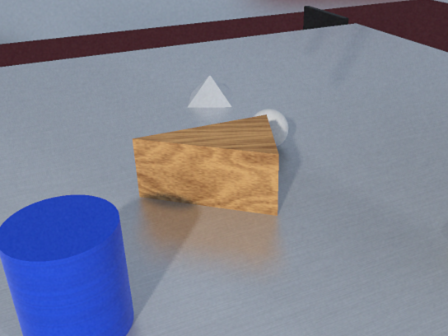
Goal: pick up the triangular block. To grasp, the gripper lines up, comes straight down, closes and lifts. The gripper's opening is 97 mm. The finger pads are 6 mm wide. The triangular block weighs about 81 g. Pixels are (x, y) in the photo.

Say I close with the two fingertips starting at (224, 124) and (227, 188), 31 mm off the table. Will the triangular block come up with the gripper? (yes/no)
yes
